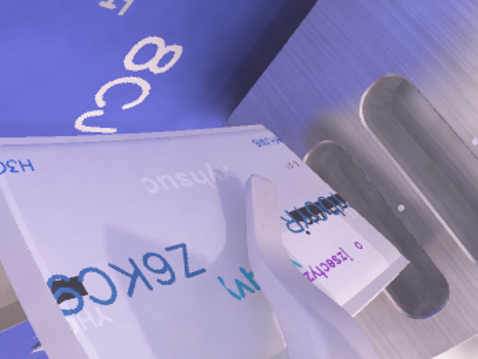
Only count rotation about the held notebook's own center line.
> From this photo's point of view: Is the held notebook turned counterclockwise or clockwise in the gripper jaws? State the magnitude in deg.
11° counterclockwise

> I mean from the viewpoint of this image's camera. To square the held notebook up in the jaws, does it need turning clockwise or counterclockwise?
Clockwise

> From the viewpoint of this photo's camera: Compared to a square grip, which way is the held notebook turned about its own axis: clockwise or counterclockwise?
Counterclockwise

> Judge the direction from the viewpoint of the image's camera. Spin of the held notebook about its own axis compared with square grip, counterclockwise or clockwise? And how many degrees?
11° counterclockwise
